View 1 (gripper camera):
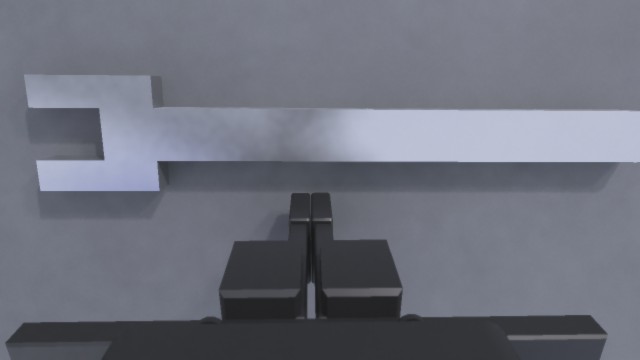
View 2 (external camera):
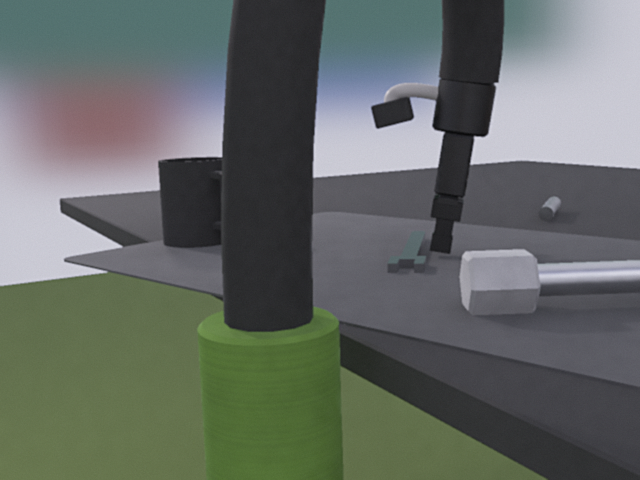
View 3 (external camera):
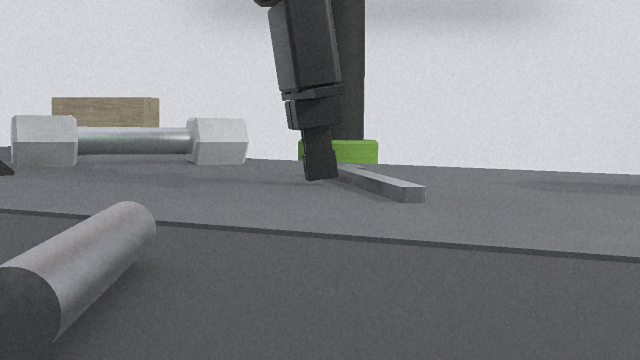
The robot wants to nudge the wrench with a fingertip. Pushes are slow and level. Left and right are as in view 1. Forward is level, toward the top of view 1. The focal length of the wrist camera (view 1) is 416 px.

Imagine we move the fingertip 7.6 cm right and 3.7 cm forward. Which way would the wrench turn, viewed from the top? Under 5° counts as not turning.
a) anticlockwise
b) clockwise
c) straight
a

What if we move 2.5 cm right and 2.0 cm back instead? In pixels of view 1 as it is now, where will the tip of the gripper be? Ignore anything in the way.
(387, 280)

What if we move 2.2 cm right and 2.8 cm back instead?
(379, 304)

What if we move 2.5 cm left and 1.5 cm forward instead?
(228, 175)

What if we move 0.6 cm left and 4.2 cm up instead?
(281, 285)
